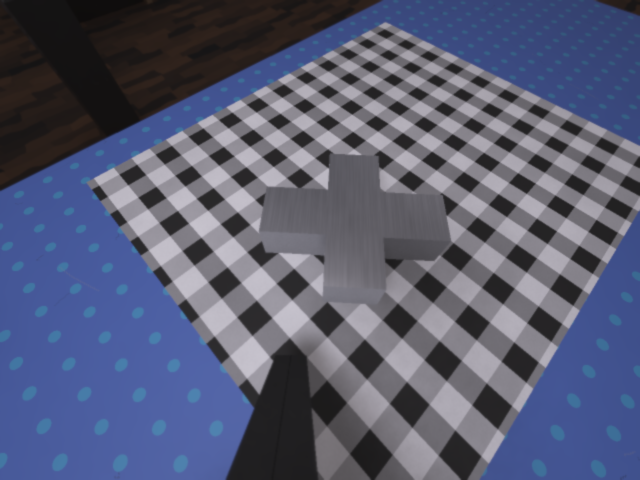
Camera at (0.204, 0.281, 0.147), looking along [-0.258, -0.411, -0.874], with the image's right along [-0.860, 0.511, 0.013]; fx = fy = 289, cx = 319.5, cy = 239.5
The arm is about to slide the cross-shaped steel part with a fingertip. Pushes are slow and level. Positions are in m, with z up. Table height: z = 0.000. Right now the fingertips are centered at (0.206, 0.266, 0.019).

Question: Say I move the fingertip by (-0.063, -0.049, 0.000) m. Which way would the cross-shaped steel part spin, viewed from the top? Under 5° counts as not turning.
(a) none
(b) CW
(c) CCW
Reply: a
